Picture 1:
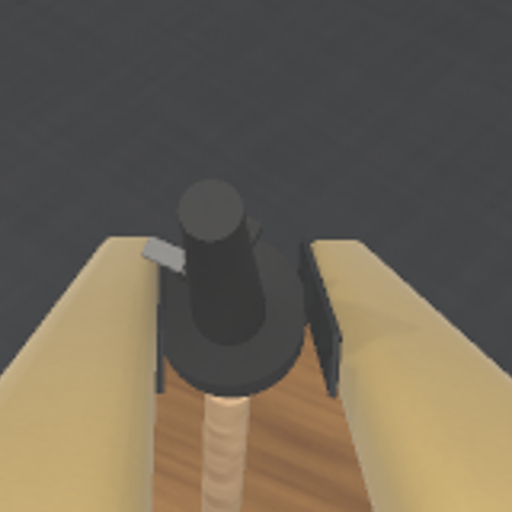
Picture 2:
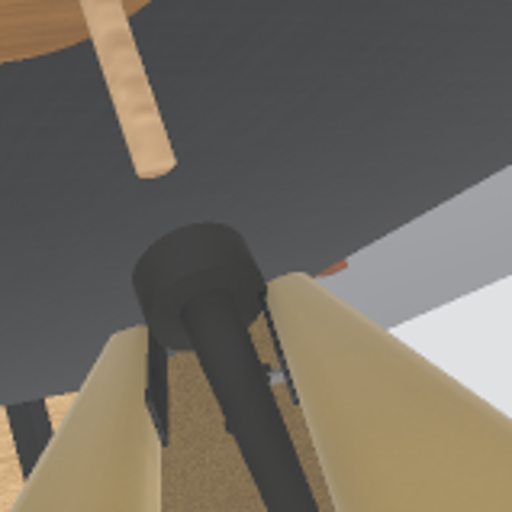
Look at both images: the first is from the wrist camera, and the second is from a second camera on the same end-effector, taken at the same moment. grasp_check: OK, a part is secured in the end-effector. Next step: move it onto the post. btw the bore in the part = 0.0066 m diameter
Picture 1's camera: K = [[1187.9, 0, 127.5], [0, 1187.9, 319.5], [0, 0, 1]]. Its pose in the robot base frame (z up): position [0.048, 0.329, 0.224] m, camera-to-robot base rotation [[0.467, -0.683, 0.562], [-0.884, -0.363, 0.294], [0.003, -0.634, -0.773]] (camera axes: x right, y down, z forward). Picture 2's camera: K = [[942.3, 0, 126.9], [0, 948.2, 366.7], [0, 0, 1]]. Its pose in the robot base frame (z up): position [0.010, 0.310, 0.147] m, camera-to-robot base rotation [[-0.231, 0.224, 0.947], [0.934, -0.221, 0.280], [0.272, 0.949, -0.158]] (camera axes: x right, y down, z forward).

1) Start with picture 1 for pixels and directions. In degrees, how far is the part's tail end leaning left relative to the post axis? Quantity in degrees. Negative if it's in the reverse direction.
3
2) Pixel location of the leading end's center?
(232, 326)
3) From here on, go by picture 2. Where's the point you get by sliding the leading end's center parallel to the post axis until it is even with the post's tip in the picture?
(154, 161)
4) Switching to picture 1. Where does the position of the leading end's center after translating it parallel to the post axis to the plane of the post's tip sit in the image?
(227, 400)
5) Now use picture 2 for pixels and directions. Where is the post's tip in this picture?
(156, 168)
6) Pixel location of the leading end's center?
(189, 266)
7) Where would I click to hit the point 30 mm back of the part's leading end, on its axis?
(262, 437)
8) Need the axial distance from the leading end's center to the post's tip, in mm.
17 mm
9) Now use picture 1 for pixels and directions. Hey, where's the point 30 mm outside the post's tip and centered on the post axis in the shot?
(236, 243)
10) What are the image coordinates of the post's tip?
(228, 385)
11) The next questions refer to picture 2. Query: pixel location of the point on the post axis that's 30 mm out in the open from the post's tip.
(219, 353)
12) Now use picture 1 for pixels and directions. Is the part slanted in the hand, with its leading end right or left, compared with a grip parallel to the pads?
Right
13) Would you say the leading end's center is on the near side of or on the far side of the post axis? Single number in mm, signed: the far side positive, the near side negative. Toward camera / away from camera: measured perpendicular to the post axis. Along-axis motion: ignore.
-2
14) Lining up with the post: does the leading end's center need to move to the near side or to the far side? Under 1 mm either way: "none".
Far side
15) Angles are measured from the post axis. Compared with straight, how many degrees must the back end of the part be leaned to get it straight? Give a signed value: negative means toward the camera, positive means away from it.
+22°
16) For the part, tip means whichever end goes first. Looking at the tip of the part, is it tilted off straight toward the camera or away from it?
Away
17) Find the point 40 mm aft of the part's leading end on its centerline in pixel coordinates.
(212, 222)
